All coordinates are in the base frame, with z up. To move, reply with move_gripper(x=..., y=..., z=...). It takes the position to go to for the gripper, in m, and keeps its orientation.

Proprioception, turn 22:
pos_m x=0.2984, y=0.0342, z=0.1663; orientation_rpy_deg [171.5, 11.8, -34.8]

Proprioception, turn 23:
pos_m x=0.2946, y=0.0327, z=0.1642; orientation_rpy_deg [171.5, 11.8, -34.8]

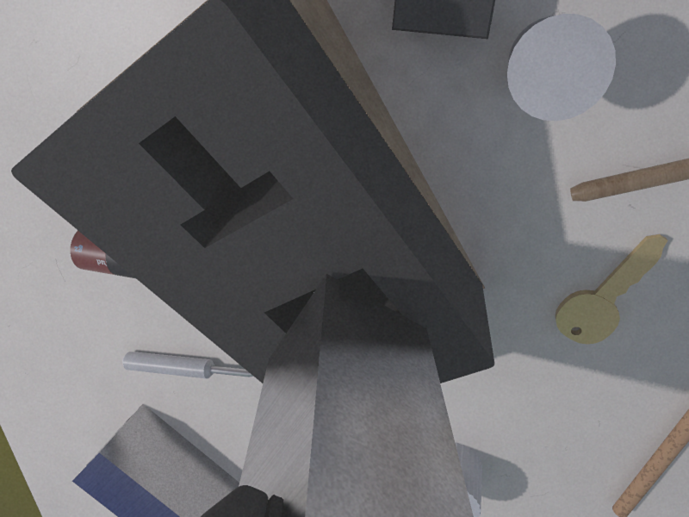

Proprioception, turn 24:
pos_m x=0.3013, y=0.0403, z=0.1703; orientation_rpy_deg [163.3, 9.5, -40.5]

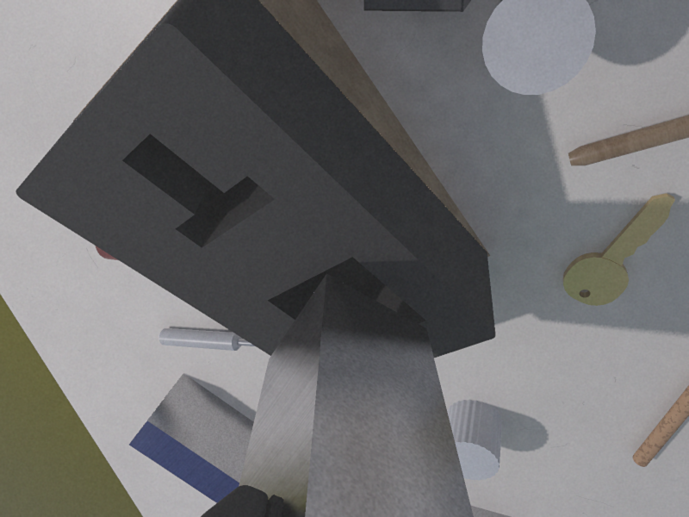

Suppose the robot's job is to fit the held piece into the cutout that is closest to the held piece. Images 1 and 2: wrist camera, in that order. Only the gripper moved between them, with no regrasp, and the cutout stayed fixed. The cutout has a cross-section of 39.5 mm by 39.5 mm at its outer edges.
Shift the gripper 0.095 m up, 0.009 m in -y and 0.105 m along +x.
move_gripper(x=0.4063, y=0.0313, z=0.2653)

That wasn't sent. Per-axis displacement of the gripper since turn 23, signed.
x=0.0067, y=0.0076, z=0.0061

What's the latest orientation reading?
[163.3, 9.5, -40.5]
